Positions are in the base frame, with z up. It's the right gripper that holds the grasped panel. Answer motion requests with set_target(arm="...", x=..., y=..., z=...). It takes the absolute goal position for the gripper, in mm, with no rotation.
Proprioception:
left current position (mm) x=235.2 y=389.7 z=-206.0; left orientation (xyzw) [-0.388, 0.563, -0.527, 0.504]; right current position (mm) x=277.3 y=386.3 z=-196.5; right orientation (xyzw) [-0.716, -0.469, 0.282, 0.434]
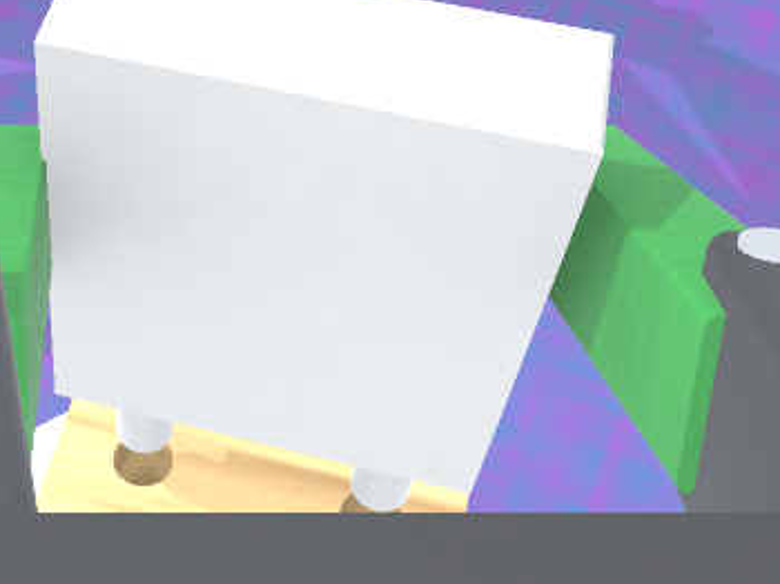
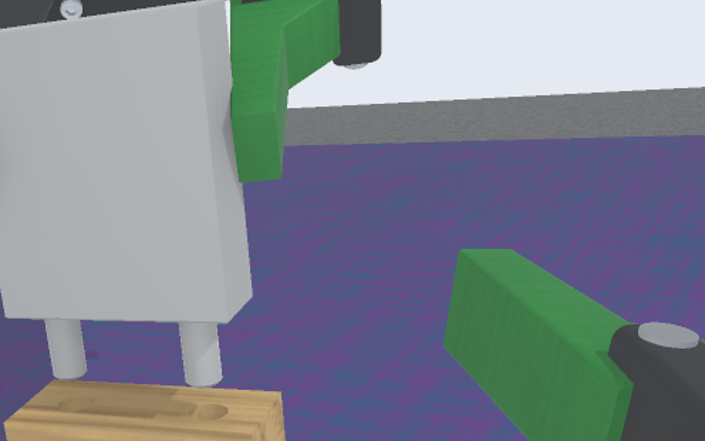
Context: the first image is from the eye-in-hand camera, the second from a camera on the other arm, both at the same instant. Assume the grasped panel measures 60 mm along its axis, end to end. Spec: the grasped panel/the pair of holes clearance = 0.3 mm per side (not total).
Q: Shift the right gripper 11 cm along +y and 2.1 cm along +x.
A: set_target(arm="right", x=298.3, y=496.3, z=-196.5)
